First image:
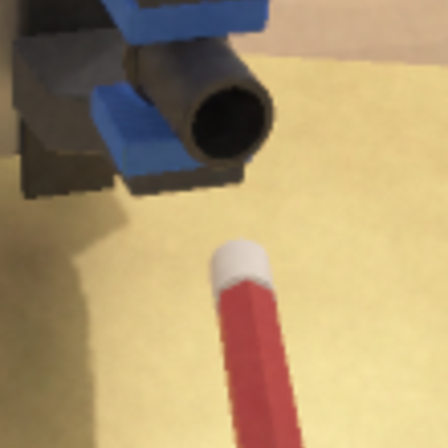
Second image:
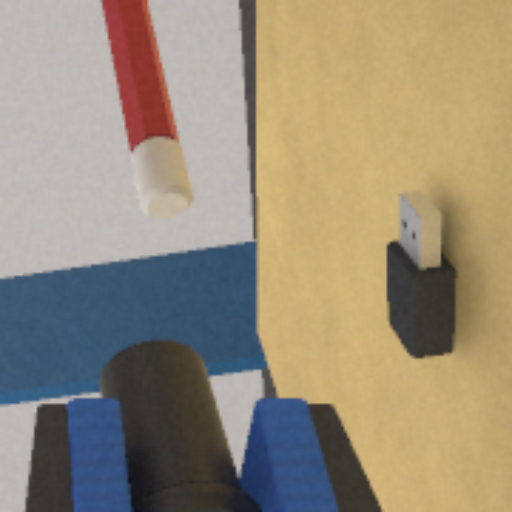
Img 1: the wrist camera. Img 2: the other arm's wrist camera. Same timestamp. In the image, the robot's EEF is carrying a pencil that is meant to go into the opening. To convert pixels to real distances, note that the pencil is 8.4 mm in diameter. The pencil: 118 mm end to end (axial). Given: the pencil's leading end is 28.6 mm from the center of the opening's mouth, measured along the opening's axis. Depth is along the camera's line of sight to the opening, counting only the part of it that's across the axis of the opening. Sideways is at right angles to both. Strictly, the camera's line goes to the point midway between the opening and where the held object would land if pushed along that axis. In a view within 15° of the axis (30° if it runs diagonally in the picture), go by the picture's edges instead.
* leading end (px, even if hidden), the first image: [238, 262]
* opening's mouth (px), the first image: [228, 123]
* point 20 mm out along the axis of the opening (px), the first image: [274, 182]
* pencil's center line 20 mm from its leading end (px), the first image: [251, 338]
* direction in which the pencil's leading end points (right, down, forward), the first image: [-0.01, -0.63, 0.78]
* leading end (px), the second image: [167, 206]
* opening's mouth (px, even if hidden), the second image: [151, 376]
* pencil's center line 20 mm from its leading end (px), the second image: [147, 112]
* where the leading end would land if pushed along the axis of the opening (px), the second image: [206, 333]
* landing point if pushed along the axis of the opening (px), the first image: [177, 171]
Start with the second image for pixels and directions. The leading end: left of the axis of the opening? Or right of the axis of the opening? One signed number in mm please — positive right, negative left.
8.9
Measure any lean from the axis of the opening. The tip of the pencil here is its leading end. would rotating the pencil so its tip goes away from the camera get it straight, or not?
no
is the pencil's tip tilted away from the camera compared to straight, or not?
yes
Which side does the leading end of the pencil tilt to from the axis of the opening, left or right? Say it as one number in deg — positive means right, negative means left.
-3.7
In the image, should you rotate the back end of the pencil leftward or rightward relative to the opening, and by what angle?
Leftward, 3.7°
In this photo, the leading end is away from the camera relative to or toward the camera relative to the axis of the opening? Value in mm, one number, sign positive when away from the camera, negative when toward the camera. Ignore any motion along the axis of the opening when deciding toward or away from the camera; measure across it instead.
-5.6
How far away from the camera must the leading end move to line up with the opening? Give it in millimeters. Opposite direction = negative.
5.6
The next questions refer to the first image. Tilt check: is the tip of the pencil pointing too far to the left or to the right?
right
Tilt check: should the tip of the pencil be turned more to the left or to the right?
left
